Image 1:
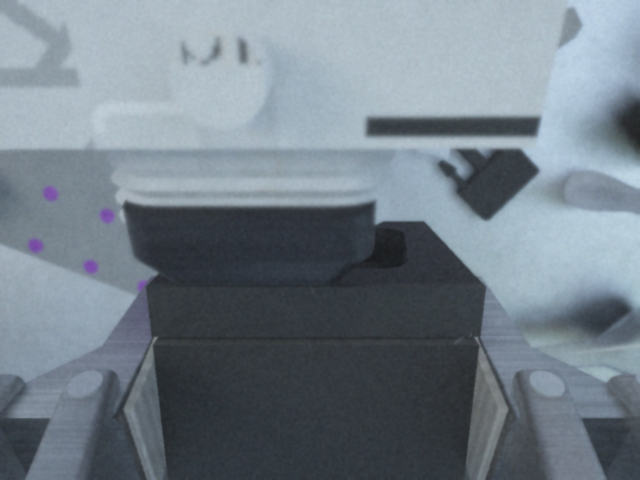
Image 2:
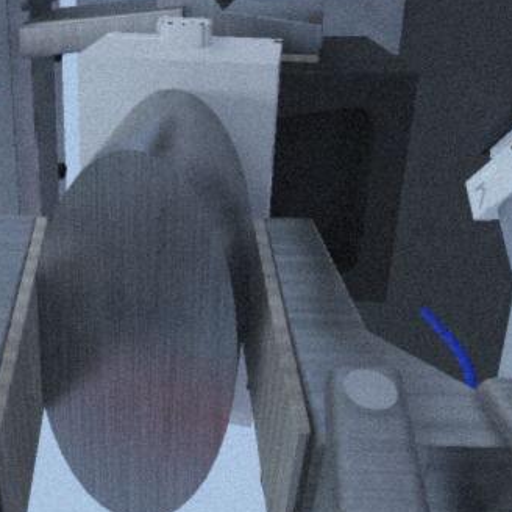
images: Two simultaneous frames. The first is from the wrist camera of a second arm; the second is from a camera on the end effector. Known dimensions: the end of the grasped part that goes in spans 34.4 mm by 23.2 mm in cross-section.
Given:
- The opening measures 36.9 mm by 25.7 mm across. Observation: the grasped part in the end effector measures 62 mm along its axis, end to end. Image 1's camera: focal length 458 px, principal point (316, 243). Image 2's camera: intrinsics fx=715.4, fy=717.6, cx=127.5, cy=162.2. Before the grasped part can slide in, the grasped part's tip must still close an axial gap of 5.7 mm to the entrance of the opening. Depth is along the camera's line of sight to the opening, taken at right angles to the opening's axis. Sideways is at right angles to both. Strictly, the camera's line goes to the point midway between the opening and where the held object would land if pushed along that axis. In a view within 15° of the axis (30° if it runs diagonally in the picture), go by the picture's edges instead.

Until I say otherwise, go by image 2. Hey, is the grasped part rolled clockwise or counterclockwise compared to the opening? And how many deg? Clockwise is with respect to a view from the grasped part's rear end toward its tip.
0.0°

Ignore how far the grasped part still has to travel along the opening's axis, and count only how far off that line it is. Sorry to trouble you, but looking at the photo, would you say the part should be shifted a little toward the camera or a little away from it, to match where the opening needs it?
away

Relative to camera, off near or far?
Near

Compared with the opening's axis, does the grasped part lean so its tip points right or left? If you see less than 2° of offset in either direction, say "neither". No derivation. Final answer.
right

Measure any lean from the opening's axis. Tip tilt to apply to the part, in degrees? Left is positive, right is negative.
+10.4°

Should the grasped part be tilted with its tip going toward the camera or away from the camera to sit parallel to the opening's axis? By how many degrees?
toward, 4.2°

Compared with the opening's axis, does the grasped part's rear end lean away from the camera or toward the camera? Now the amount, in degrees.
toward, 4.2°

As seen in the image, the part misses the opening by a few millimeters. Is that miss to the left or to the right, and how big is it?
To the left, 17.1 mm
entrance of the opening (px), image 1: (316, 245)
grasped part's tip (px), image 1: (262, 251)
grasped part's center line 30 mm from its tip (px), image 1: (246, 16)
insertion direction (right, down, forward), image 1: [0.00, 0.96, 0.29]
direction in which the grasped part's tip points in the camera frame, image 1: [0.00, 0.88, 0.47]
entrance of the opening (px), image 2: (303, 193)
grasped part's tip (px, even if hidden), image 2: (202, 167)
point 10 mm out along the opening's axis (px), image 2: (314, 214)
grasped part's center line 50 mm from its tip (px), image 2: (152, 300)
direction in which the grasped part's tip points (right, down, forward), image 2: [0.23, -0.34, 0.91]
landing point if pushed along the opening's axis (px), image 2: (201, 157)
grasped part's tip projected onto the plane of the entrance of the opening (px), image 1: (263, 287)

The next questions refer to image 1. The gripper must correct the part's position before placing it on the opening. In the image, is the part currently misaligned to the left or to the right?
To the left

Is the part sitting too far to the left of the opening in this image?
Yes
